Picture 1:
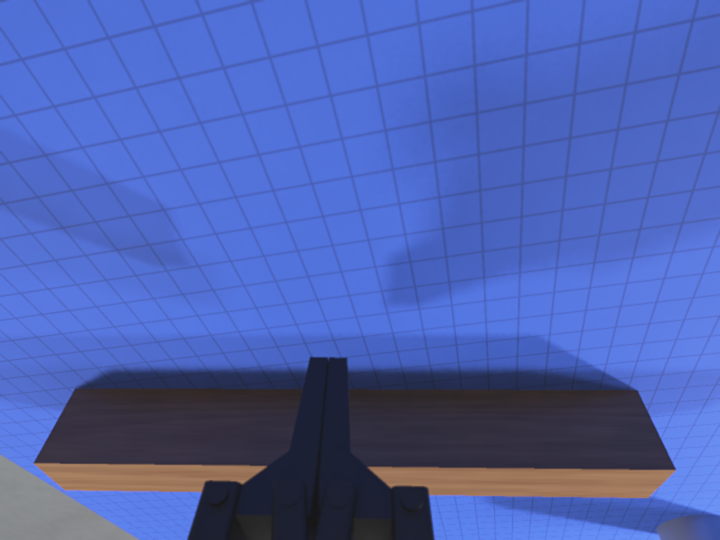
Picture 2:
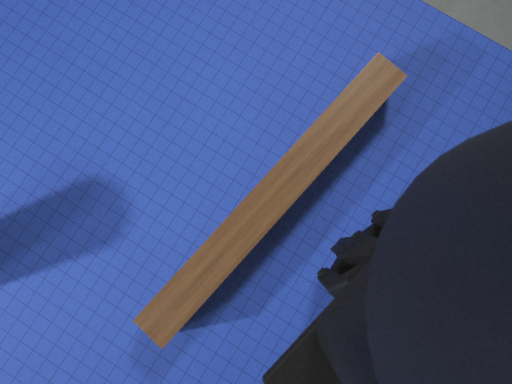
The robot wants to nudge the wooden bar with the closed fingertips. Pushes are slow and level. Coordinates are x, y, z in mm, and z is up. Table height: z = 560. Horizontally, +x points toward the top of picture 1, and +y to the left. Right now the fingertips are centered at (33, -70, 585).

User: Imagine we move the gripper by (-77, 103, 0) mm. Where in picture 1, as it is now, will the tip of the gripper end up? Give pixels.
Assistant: (86, 481)

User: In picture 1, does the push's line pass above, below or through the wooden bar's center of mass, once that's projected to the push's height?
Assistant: Above it

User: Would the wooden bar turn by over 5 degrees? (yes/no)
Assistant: yes

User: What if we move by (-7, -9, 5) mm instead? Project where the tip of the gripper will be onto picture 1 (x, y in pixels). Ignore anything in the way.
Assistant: (360, 408)

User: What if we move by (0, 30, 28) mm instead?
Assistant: (199, 474)
